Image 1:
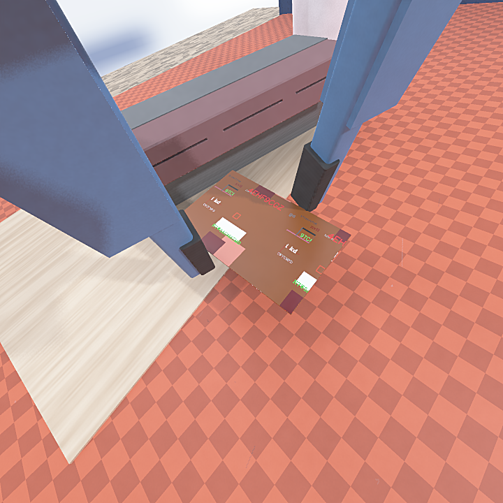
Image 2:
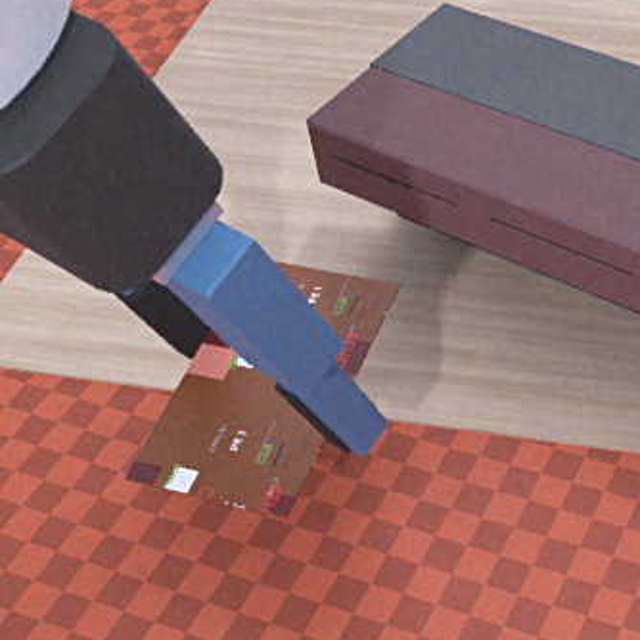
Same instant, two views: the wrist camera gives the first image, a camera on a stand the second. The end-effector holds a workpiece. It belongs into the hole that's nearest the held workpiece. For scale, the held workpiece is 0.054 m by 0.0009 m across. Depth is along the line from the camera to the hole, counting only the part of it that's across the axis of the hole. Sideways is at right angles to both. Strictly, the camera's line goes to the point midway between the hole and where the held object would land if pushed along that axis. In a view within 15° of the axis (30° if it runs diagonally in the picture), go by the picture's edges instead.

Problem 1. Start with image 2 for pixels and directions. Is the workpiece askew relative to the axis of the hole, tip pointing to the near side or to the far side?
far side

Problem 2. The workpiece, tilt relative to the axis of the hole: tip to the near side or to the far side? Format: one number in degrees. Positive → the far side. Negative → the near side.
3

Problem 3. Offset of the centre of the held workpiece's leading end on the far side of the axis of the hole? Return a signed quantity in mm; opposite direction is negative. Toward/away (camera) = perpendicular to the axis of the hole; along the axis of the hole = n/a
8.7

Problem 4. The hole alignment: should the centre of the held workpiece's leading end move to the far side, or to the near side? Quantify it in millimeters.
near side, 8.7 mm

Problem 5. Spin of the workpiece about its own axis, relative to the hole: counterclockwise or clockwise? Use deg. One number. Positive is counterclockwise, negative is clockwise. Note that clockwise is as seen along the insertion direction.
0
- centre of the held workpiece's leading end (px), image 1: [203, 194]
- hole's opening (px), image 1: [173, 156]
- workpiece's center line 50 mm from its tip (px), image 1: [265, 234]
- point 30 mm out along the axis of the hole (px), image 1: [191, 174]
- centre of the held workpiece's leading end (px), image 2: [325, 271]
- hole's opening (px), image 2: [391, 180]
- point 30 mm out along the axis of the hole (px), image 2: [335, 232]
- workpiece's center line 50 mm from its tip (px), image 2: [258, 396]
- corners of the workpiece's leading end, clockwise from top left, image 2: [255, 257], [395, 283], [396, 285], [256, 259]
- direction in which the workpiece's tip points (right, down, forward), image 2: [0.29, -0.74, 0.61]
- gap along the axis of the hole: 37.6 mm
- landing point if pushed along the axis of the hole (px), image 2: [395, 205]
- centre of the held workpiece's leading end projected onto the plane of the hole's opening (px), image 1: [180, 170]
